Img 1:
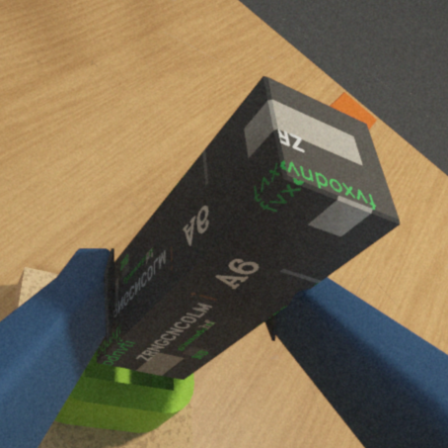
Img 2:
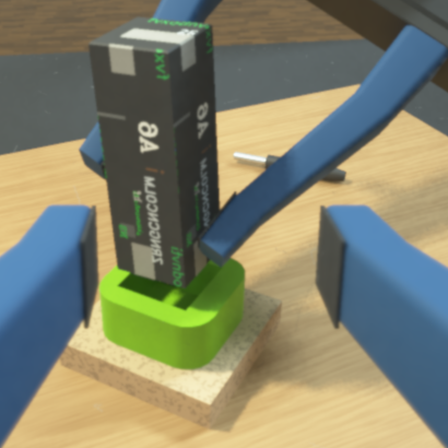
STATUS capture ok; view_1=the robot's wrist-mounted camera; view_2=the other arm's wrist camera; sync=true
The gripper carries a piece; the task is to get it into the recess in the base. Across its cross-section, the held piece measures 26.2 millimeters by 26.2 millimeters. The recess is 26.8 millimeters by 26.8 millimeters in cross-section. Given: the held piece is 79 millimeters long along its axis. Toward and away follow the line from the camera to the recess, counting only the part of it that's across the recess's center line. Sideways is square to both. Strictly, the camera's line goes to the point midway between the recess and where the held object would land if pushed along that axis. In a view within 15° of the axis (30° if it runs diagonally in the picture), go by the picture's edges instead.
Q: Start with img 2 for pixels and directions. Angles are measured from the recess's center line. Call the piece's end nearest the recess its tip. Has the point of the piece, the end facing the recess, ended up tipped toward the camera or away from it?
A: Toward the camera

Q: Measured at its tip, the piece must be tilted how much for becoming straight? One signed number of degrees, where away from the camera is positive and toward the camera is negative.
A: +2°

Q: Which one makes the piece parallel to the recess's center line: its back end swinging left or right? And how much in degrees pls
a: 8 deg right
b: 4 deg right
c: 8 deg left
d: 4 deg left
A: b

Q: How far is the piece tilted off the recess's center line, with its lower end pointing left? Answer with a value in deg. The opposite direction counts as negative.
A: -4

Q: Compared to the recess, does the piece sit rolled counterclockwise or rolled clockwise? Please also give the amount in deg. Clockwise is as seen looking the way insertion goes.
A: 0 deg

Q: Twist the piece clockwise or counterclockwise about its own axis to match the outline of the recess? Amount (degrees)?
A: 0 deg
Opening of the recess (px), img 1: (131, 340)
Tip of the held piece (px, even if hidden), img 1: (141, 329)
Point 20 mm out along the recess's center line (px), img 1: (158, 309)
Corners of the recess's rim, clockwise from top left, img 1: (90, 292), (171, 309), (174, 390), (84, 376)
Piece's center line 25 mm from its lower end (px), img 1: (184, 287)
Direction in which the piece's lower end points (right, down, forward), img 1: [-0.47, 0.52, 0.71]
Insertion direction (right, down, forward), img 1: [-0.41, 0.54, 0.74]
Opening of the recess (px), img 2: (170, 276)
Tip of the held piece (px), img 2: (170, 259)
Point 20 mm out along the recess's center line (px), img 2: (170, 228)
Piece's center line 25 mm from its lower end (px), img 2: (165, 195)
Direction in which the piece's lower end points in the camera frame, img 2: [0.07, 0.86, 0.50]
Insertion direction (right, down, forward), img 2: [0.01, 0.85, 0.53]
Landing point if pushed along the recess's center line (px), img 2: (170, 276)
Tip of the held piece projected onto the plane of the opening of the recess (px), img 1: (131, 340)
